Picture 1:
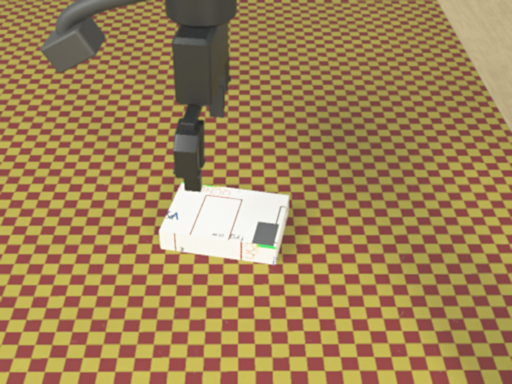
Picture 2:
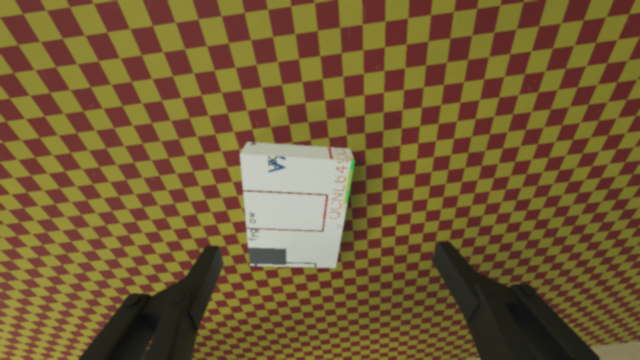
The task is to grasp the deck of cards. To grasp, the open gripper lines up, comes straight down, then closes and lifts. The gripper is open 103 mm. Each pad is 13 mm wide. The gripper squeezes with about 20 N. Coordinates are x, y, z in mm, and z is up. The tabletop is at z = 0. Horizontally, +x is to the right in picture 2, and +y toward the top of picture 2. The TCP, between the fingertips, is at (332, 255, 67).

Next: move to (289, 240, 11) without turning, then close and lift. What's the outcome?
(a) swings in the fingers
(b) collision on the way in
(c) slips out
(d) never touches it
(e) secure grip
b
